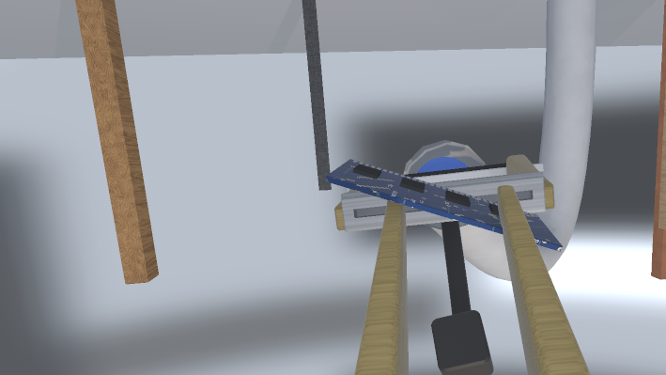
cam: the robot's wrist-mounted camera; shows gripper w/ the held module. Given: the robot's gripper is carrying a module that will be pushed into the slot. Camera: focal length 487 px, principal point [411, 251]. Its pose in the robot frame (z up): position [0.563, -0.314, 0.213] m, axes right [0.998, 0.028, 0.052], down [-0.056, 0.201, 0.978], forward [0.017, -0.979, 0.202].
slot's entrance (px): [441, 204]

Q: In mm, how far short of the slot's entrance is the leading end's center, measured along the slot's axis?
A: Can't tell exactly when looking along the axis: probably 10 to 29 mm. A look from the side would settle it.

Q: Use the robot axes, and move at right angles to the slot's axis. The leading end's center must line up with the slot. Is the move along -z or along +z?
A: +z
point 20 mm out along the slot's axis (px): [441, 209]

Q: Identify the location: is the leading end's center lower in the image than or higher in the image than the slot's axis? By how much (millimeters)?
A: higher, 6 mm

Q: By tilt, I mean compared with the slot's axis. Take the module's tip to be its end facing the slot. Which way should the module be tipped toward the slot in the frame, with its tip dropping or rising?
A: dropping

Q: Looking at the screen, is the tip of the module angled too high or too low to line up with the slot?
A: Too high

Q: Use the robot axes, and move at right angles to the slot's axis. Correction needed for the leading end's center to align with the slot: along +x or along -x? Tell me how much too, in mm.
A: -x, 1 mm
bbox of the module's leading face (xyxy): [352, 159, 534, 218]

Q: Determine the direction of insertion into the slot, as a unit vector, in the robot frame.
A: [0.10, -0.99, 0.03]

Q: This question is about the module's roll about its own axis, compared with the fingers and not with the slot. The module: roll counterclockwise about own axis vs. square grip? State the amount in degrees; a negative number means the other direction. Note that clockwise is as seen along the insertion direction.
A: -23
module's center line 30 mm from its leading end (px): [444, 209]
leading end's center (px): [443, 189]

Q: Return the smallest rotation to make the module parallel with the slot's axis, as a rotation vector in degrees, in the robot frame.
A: [-8, -1, 0]

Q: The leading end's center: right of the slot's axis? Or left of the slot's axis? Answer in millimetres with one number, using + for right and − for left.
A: 1

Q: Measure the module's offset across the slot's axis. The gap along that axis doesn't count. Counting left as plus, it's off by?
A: -1 mm
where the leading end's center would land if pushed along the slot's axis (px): [444, 187]
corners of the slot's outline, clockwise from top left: [353, 209], [532, 190], [533, 199], [354, 218]

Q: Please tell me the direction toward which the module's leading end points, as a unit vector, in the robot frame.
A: [0.09, -0.99, -0.10]
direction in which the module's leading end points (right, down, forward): [0.06, -0.30, 0.95]
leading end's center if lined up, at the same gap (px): [441, 208]
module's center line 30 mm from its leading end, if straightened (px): [443, 194]

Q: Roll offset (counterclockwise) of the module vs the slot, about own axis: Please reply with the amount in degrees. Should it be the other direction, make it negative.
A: -23

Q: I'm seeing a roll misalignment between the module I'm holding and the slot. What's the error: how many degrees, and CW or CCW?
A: 23° CW
